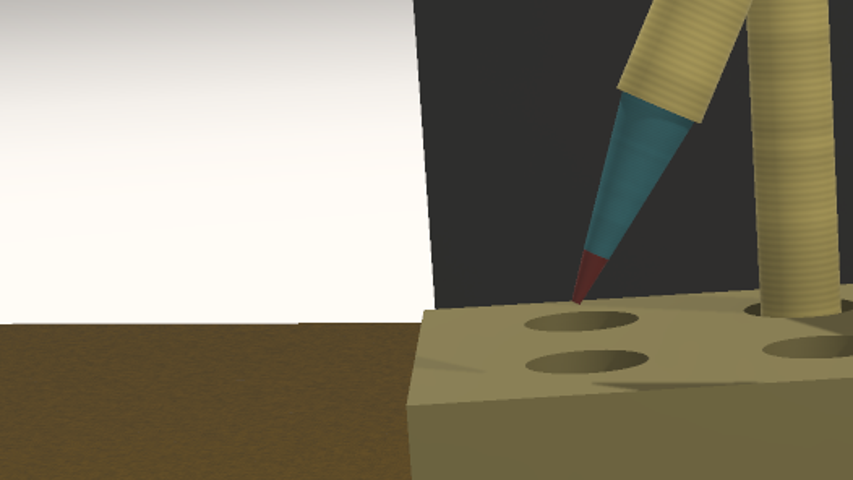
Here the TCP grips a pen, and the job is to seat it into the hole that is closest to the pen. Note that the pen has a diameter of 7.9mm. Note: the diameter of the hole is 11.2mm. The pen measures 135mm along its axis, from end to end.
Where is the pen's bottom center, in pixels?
[575, 302]
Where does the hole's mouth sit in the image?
[587, 361]
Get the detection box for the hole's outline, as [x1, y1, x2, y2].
[525, 349, 648, 373]
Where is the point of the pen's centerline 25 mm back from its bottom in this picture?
[688, 36]
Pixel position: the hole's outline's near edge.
[588, 373]
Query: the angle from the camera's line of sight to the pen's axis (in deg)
84.9°
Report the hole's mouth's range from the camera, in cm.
25.9 cm
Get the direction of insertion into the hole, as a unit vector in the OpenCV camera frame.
[0.05, 0.98, 0.20]
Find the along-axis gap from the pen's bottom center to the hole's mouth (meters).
0.007 m
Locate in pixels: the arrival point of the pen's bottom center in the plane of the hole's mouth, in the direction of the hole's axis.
[580, 376]
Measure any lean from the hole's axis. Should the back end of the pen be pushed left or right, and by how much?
Left, 26.2°
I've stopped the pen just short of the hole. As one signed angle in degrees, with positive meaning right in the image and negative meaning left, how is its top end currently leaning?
26.2°
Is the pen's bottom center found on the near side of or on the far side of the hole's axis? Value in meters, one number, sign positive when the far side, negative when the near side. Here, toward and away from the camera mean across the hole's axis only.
-0.007
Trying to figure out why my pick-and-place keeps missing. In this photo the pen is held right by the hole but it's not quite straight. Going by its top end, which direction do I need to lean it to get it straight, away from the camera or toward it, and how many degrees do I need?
Toward the camera, 3.8°
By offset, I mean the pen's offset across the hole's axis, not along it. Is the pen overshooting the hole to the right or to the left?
left
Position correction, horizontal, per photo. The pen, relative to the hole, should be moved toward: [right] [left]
Right
